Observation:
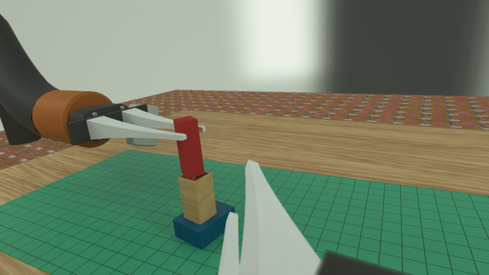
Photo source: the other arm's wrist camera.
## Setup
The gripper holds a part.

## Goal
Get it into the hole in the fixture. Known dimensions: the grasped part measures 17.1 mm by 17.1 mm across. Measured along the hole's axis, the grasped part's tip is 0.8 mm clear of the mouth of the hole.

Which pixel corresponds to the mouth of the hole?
(195, 174)

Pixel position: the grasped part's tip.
(193, 173)

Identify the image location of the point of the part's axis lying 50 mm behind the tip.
(185, 124)

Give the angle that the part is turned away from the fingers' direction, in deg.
89.9°

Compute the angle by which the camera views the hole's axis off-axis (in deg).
66.1°

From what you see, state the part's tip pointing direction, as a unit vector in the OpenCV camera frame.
[0.08, 0.95, 0.31]

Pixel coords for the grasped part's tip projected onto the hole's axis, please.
(194, 174)

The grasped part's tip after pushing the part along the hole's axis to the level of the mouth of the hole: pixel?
(193, 174)

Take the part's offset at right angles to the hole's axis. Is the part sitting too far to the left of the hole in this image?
Yes

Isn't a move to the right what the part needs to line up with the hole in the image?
Yes

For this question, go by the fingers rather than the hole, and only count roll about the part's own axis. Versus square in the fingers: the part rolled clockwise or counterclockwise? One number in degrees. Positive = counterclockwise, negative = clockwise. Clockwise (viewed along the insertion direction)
-26.6

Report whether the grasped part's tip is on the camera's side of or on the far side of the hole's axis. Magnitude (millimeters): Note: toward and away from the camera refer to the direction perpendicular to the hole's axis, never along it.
Unclear from this view: probably between 7 mm to the camera's side and 4 mm to the far side. A closer look or another angle would help.

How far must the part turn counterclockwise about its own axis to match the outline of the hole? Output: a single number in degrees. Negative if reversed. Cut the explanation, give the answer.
+20.7

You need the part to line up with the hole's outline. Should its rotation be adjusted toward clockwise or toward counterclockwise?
It should be adjusted toward counterclockwise.

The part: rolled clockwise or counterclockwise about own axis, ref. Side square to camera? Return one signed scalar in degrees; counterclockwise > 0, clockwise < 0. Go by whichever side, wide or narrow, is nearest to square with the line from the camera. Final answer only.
+18.3
